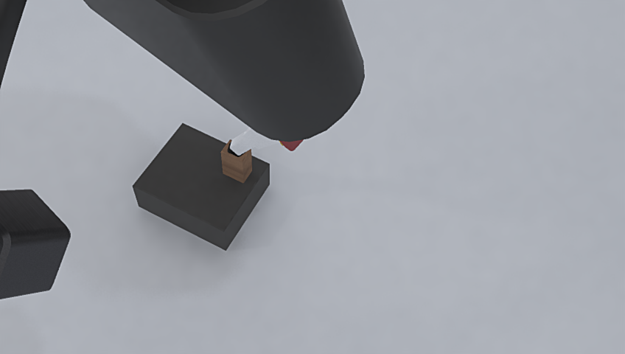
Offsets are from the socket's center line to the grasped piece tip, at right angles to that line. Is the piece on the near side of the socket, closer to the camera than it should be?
Yes
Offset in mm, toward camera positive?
2.3 mm
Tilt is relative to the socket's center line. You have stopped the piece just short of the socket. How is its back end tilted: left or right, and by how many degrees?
Right, 27°
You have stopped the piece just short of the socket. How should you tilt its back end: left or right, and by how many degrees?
Left, 27°
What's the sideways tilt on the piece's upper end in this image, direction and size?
Right, 27°
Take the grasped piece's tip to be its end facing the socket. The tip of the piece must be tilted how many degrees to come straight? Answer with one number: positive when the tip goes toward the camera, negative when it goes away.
+20°
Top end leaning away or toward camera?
toward
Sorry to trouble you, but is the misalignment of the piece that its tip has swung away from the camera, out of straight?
Yes
